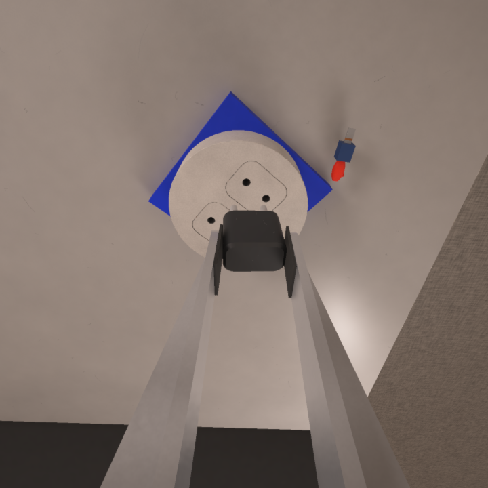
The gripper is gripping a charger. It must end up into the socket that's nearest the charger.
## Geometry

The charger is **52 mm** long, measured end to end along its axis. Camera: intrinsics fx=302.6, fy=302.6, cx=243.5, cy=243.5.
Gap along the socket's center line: 26 mm
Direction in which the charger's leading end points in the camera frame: [-0.05, -0.60, 0.80]

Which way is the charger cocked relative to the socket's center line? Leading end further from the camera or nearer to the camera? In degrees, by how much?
Nearer, 3°

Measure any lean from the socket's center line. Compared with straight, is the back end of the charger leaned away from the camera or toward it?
Away from the camera
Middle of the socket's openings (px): (256, 190)

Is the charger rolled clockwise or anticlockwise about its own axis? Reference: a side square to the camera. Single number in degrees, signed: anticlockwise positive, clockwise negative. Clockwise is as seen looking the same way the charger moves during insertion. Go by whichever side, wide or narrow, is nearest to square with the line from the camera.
-8

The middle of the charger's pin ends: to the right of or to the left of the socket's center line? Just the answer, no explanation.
Left

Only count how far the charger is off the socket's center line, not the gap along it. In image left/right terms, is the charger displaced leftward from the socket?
Yes
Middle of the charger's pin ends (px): (248, 207)
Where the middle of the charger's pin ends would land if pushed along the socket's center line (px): (248, 190)

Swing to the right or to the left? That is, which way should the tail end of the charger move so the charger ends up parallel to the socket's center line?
Left

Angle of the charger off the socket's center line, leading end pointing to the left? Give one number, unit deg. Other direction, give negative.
+3

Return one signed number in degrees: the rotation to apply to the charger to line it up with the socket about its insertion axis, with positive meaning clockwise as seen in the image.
39
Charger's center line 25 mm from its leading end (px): (251, 229)
